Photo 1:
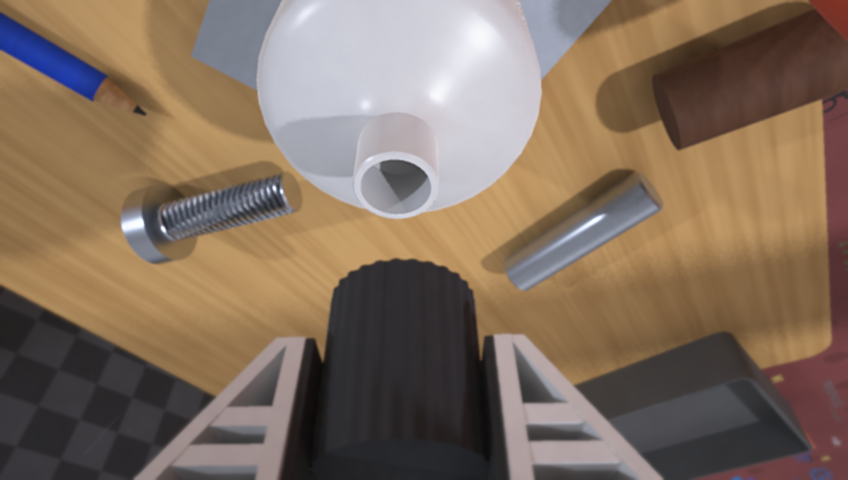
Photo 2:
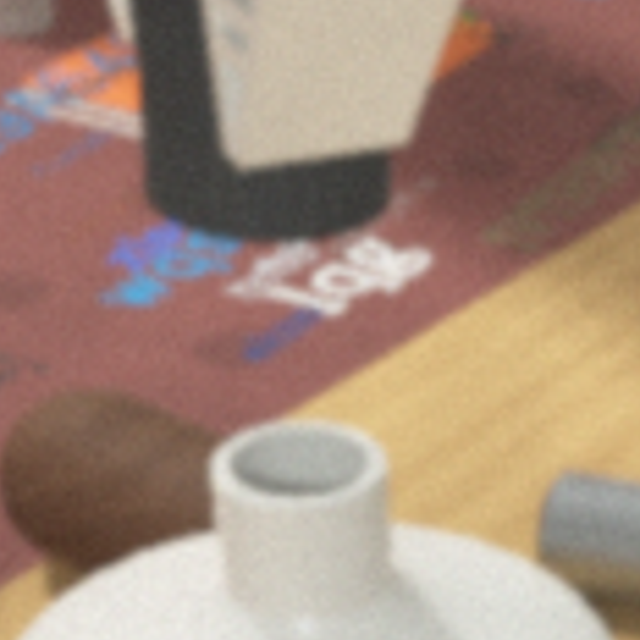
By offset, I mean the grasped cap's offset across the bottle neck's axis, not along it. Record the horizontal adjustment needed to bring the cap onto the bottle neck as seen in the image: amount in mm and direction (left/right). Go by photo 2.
0.9 mm right
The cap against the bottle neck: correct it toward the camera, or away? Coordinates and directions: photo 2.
toward the camera
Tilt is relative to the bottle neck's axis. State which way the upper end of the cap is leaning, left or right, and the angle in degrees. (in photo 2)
Right, 1.8 degrees
